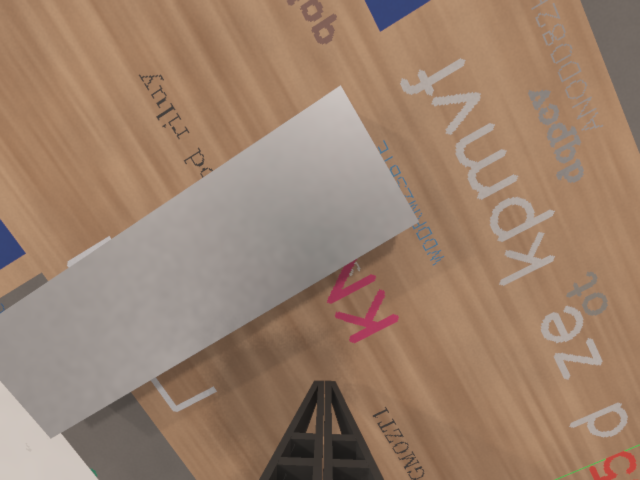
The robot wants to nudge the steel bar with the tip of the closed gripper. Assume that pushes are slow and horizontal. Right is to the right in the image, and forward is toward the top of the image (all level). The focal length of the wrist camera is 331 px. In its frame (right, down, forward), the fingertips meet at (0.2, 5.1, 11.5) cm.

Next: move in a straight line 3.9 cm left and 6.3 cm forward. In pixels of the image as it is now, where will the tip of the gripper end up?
(199, 206)

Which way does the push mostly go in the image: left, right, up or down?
up

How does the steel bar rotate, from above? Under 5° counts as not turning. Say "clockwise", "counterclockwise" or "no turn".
counterclockwise

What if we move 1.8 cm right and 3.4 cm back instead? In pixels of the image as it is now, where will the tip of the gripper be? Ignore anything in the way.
(372, 471)
